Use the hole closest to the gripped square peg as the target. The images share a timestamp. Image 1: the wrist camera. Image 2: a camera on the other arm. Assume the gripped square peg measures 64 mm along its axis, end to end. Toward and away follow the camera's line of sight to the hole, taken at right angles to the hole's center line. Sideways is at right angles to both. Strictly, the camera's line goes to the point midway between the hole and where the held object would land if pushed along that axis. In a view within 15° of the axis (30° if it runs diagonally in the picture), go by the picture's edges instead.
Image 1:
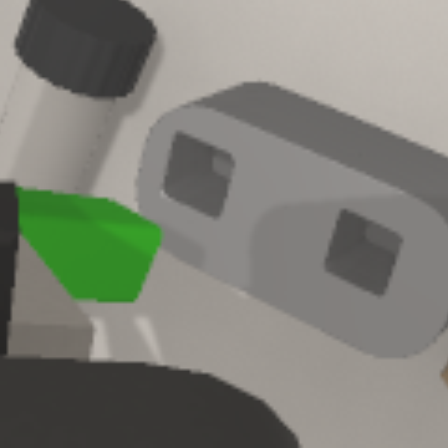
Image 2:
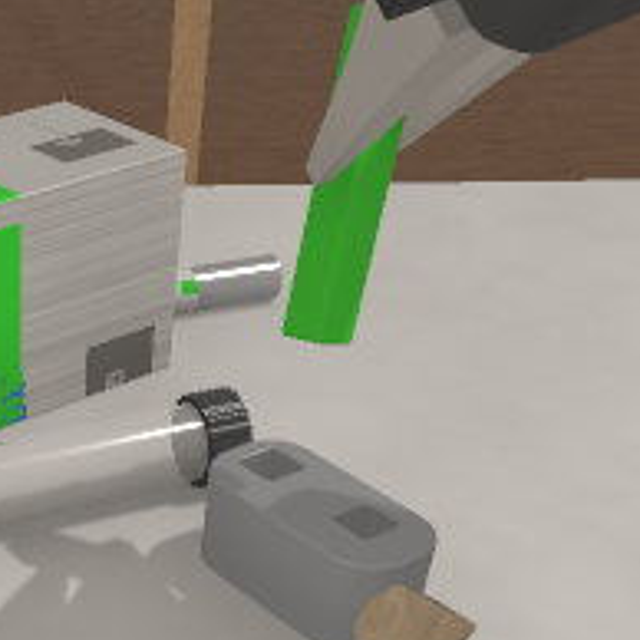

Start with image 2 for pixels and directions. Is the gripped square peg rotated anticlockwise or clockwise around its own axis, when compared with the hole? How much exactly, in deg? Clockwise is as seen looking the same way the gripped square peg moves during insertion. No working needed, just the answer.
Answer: 0 degrees

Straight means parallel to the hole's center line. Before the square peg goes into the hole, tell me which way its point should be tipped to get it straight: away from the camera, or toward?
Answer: Away

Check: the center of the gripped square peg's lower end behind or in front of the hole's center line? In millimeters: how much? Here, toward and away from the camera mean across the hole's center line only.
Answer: in front, 5.2 mm

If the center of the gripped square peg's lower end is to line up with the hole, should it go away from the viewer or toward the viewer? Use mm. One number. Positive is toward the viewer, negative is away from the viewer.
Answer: -5.2

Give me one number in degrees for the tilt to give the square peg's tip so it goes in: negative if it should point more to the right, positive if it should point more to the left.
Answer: -4°

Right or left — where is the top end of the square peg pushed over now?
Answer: It is pushed over to the right.

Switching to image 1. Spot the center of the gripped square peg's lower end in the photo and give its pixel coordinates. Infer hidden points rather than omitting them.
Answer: [123, 250]

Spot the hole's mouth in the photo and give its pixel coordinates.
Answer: [196, 176]

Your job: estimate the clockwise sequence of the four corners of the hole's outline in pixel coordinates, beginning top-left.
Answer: [174, 130], [234, 157], [218, 221], [159, 194]

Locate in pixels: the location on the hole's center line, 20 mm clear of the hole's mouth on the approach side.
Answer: [134, 205]

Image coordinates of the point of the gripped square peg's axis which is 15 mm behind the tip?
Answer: [57, 245]

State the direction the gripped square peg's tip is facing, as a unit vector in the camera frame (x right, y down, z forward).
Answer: [0.73, 0.04, 0.68]

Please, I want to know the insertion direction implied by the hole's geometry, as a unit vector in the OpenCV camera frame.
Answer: [0.67, -0.29, 0.68]

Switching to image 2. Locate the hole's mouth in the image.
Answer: [271, 463]

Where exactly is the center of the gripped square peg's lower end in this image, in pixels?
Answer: [315, 340]

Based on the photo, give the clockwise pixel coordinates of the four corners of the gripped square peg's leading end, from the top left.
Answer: [282, 335], [314, 336], [349, 345], [317, 343]

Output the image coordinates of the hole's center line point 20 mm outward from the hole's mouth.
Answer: [282, 388]

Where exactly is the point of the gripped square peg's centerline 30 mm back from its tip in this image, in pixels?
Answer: [348, 195]

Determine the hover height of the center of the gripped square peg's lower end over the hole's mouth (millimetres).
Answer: 34.7 mm

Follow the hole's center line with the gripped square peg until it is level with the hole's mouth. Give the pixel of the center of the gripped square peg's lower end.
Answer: [293, 476]

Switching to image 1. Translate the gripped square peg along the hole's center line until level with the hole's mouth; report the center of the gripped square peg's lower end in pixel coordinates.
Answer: [234, 192]
